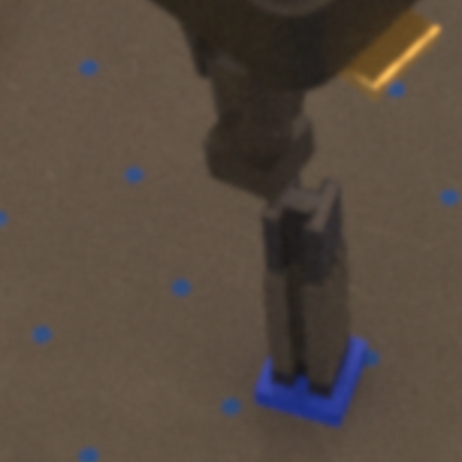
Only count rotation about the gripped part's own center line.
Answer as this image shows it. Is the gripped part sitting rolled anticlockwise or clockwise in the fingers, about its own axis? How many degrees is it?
Anticlockwise, 10 deg
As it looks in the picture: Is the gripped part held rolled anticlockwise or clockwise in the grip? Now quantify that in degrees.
Anticlockwise, 10 deg
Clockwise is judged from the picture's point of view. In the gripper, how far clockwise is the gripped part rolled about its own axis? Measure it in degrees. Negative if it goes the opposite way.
-10
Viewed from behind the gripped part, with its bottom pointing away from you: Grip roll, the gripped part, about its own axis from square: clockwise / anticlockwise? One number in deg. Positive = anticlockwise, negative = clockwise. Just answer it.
10
